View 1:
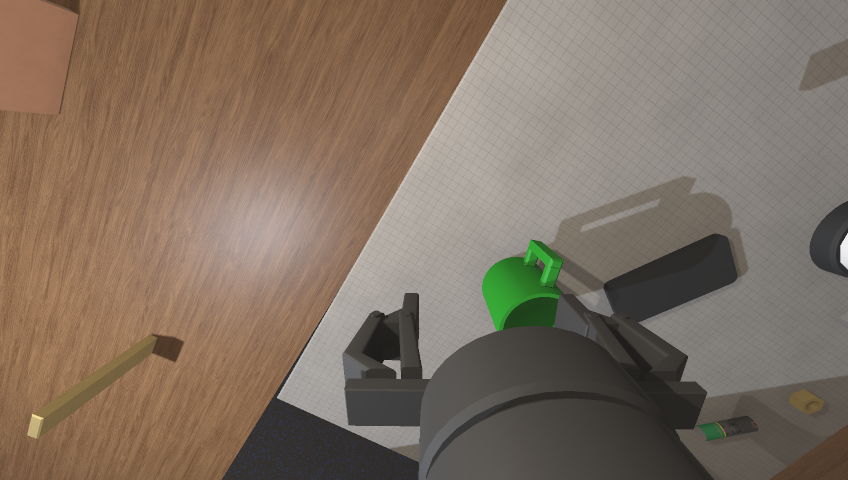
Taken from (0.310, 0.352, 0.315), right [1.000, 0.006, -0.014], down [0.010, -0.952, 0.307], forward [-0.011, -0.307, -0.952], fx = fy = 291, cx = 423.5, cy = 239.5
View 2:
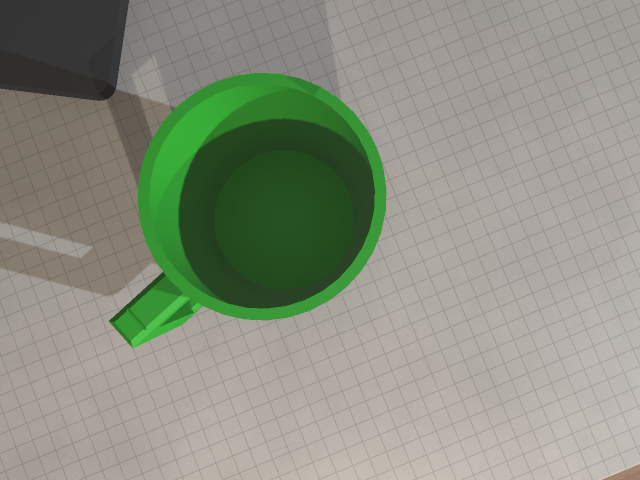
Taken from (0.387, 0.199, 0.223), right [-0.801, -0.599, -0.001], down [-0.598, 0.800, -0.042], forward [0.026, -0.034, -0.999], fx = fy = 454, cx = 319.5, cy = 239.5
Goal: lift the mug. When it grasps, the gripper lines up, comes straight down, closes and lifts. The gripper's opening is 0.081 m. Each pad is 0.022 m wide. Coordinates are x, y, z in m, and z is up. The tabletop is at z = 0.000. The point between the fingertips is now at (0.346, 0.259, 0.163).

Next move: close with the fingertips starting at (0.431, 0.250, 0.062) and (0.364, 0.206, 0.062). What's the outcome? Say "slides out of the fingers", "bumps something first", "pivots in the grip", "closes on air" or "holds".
bumps something first
